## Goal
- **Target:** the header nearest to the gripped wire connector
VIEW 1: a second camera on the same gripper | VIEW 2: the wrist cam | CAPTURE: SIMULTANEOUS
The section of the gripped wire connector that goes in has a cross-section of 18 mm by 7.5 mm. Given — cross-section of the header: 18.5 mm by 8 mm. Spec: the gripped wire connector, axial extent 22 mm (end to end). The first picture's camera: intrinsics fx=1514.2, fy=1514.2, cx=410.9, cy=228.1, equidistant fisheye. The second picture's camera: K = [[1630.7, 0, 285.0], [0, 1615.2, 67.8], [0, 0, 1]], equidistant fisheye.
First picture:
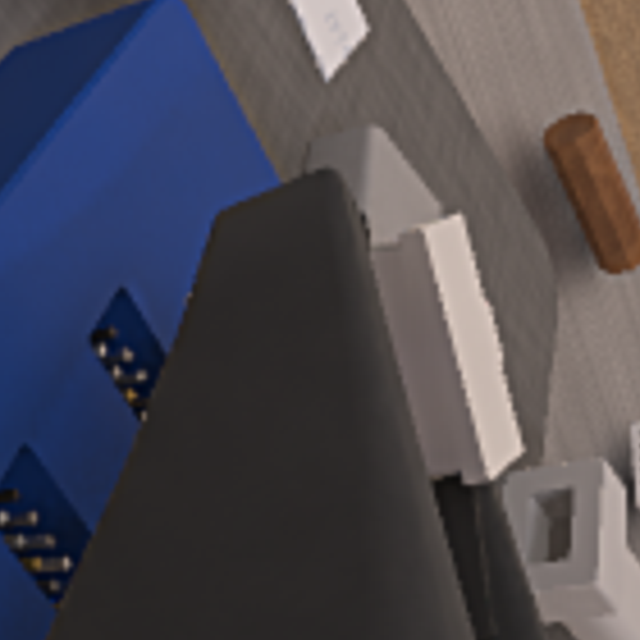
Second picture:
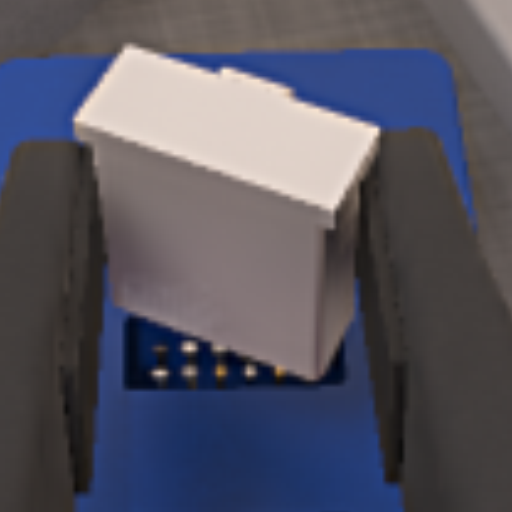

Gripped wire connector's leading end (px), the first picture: x=233, y=392
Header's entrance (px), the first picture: x=157, y=393
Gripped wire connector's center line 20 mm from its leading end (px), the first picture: x=452, y=349
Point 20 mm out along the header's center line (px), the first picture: x=360, y=352
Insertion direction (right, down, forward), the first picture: [-0.89, 0.21, 0.41]
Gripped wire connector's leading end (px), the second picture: x=232, y=309
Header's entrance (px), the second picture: x=233, y=349
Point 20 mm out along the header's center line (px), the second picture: x=228, y=199
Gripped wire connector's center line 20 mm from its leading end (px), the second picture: x=226, y=143
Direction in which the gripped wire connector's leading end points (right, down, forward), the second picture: [-0.01, 0.69, 0.72]
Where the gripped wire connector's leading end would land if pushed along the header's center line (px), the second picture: x=234, y=368
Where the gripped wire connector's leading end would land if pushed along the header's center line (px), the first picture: x=149, y=408
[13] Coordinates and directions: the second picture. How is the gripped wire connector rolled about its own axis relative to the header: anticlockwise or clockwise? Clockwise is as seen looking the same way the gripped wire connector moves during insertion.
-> Clockwise
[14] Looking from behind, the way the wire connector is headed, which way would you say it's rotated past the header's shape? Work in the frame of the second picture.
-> Clockwise.
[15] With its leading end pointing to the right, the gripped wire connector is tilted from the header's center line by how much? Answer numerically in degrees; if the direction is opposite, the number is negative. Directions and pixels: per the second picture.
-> 0
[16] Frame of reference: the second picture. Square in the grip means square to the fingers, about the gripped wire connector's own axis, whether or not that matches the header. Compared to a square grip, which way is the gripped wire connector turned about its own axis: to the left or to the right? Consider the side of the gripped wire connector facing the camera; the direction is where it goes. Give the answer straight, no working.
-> Left
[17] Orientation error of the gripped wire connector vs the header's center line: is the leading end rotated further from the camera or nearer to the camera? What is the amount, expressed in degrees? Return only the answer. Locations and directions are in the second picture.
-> 0°
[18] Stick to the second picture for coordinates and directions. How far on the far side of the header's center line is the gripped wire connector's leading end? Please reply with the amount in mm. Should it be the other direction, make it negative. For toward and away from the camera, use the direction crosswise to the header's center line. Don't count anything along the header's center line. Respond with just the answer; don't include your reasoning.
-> -2.0
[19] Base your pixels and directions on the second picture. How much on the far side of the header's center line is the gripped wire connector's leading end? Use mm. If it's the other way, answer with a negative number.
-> -2.0
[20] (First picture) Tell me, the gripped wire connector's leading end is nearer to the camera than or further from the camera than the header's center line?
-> Nearer
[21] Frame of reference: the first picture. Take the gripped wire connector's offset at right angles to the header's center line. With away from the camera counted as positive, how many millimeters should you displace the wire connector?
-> 1.6 mm
